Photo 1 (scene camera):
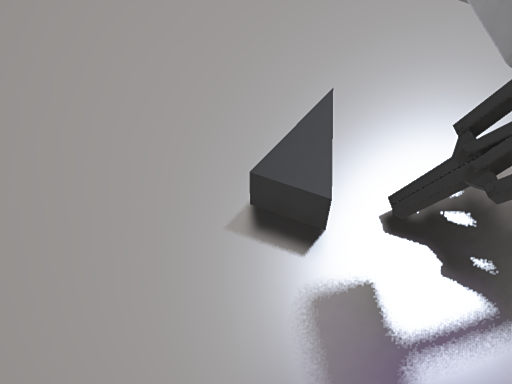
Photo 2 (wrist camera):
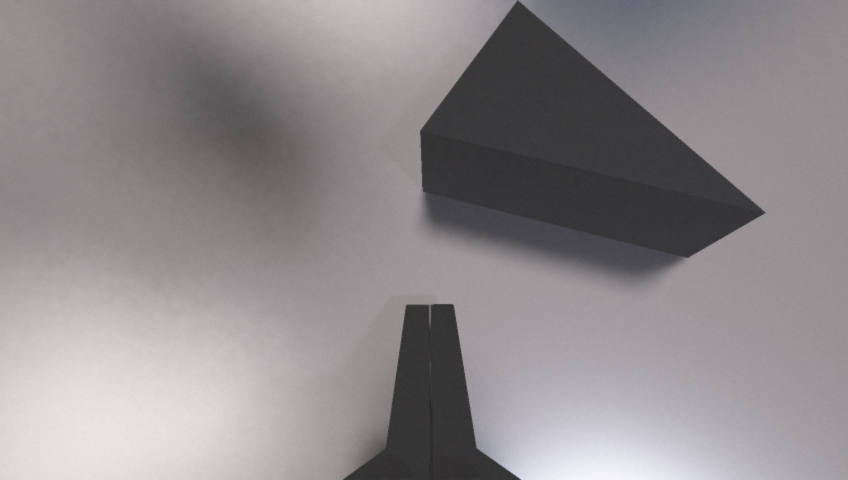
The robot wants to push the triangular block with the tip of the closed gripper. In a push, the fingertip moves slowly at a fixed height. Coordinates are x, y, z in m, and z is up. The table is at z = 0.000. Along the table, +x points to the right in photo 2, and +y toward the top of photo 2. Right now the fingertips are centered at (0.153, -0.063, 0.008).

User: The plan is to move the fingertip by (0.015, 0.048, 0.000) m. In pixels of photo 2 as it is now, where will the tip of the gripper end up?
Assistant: (479, 157)

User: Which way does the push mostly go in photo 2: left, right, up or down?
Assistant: up

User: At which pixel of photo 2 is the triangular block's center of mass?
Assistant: (545, 144)

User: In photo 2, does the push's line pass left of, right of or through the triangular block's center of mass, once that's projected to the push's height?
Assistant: Left of it

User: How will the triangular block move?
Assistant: It slides, and turns clockwise by about 20° (seen from above).
